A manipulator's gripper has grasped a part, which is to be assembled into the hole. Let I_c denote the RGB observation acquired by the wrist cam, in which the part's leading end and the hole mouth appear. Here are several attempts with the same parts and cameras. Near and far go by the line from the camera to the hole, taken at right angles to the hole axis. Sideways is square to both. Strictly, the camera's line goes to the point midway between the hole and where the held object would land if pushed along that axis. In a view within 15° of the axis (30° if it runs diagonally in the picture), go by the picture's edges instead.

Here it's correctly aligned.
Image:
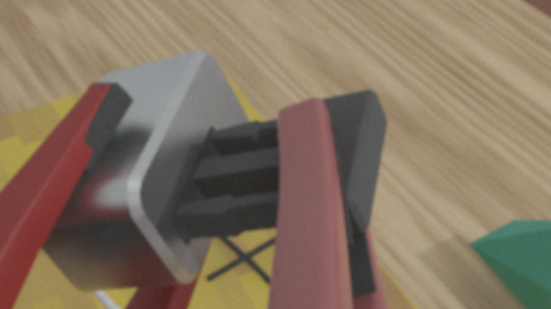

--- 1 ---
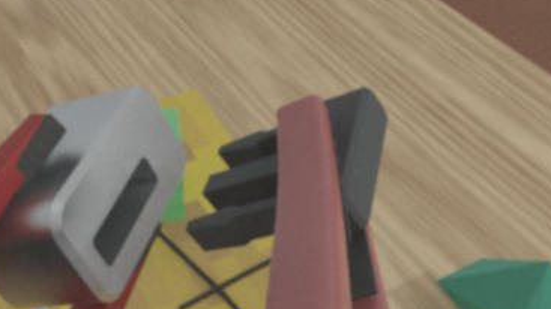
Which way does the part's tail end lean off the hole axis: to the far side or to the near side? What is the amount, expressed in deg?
Near side, 5.9 deg
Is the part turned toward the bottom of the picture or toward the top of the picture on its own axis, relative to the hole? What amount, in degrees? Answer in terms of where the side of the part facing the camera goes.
Down, 3.2 deg
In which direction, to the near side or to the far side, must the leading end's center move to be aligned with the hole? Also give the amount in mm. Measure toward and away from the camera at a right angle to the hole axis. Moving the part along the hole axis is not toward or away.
Near side, 0.5 mm
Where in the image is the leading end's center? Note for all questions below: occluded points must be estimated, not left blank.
(213, 196)

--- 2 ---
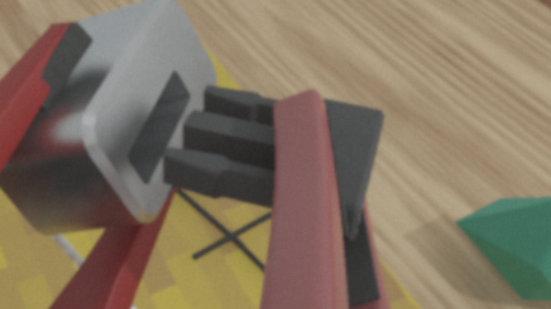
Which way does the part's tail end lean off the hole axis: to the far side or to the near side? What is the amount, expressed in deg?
Far side, 13.8 deg
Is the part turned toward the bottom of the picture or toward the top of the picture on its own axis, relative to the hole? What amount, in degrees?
Up, 6.5 deg
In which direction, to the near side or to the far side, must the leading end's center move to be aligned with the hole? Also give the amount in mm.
Far side, 3.7 mm
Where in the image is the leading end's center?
(186, 131)

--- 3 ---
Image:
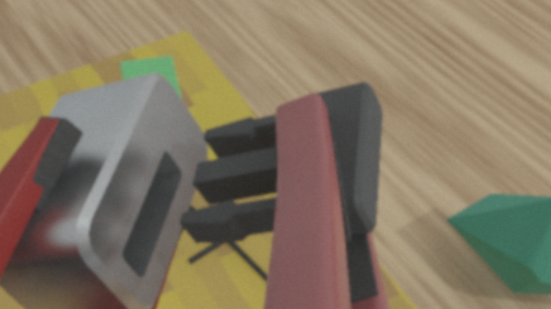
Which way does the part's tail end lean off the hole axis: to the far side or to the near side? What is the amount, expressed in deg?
Far side, 1.7 deg
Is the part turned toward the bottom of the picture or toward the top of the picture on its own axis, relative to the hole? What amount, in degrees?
Down, 2.7 deg
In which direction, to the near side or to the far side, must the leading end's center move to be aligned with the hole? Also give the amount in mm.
Near side, 2.9 mm
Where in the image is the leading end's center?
(201, 184)

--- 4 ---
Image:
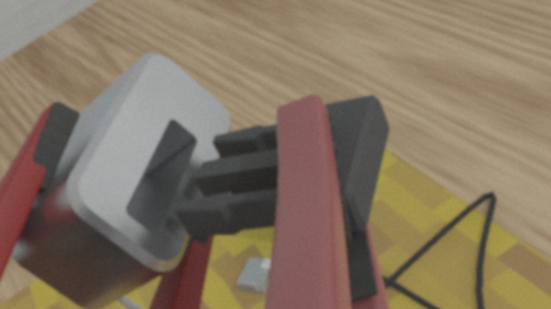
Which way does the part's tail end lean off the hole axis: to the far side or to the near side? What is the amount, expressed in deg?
Far side, 8.9 deg
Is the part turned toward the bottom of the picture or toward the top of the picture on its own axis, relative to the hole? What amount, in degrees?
Up, 4.9 deg
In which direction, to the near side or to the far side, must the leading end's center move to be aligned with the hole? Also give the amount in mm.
Near side, 3.8 mm
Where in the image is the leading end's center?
(203, 183)

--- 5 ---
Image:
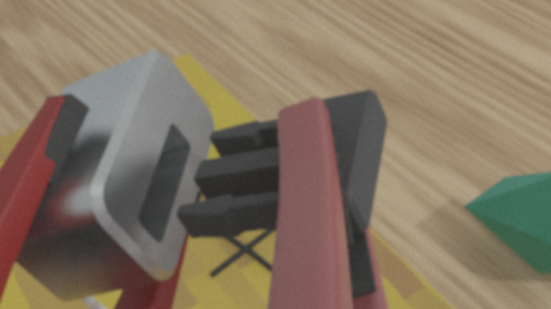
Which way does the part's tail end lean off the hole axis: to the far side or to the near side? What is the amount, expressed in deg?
Far side, 0.2 deg
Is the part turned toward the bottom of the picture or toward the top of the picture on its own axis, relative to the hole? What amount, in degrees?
Up, 3.9 deg
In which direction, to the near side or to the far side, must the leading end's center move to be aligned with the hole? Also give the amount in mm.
Near side, 1.0 mm
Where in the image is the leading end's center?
(202, 182)

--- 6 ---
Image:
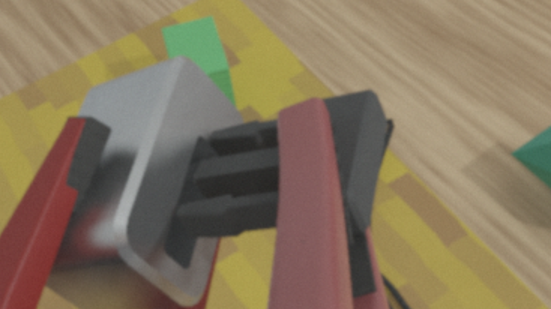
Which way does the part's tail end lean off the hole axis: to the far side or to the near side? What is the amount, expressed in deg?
Far side, 5.8 deg
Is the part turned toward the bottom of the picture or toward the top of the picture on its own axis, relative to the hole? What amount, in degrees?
Up, 9.7 deg
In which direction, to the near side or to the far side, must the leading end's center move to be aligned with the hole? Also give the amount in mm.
Near side, 3.2 mm
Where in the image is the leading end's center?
(202, 182)

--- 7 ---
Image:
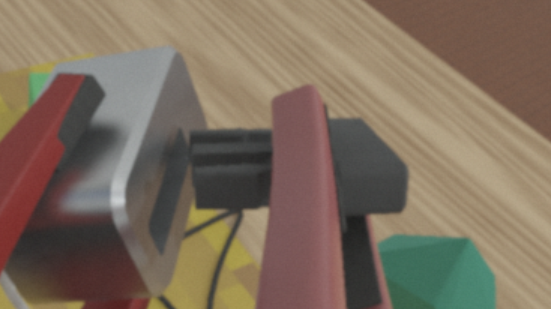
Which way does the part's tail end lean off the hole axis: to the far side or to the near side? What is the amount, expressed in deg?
Far side, 21.6 deg
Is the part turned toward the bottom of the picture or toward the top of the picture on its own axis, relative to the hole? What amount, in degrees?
Up, 20.9 deg
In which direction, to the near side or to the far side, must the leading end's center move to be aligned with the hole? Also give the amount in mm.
Far side, 3.3 mm
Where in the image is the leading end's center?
(191, 167)
